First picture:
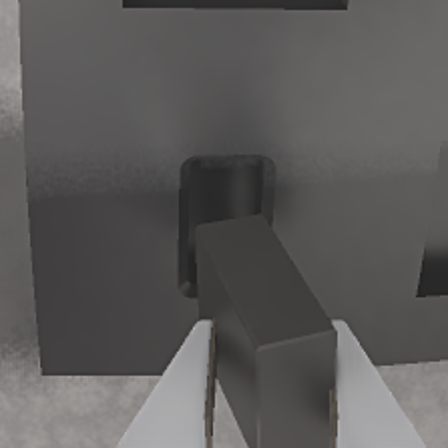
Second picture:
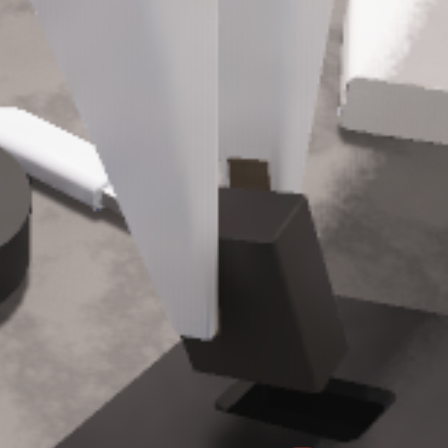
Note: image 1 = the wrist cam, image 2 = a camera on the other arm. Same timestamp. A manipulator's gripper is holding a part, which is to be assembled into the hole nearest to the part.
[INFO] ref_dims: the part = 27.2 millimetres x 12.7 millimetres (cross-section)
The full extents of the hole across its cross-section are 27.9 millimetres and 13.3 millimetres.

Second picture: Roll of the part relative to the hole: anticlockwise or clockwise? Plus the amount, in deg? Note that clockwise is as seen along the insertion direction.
4° anticlockwise

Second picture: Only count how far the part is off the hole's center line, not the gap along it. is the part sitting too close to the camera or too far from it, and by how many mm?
too far from the camera, 3.2 mm

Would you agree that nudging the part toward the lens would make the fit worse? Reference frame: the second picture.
No
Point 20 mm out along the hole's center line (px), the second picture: (288,306)
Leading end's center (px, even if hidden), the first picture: (230,280)
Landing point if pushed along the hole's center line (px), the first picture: (226,255)
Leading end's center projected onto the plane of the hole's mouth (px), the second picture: (276,395)
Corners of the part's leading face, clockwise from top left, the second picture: (225,329), (347,349), (319,393), (195,371)
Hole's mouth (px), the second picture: (303,400)

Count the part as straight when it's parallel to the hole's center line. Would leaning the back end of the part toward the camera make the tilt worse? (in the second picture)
Yes
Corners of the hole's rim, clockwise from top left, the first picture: (191,165), (265,164), (257,289), (187,290)
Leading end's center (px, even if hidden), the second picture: (270,360)
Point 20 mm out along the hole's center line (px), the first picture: (236,295)

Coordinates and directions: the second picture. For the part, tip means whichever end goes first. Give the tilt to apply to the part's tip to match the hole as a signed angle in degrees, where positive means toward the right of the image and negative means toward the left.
-7°

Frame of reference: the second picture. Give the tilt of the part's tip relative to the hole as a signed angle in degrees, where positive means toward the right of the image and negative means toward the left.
+7°
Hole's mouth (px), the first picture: (225,230)
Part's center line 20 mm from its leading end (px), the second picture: (241,276)
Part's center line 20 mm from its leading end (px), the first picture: (266,348)
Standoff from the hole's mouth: 7.8 mm

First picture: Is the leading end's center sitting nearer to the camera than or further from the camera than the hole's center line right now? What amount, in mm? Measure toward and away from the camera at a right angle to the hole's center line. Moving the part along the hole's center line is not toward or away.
5.8 mm further
